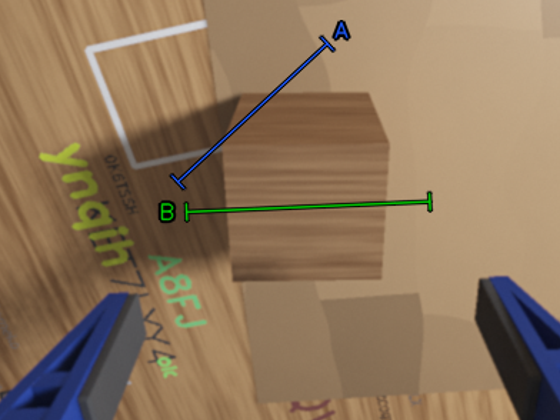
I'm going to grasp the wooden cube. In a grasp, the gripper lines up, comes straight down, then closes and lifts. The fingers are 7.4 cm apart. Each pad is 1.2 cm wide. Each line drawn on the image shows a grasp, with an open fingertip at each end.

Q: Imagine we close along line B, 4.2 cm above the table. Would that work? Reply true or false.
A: true
